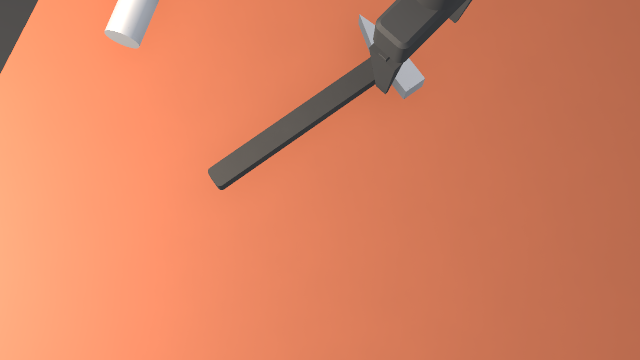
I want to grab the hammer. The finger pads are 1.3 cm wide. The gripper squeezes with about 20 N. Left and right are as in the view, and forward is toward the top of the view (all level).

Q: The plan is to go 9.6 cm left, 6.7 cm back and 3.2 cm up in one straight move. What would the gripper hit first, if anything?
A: Nothing
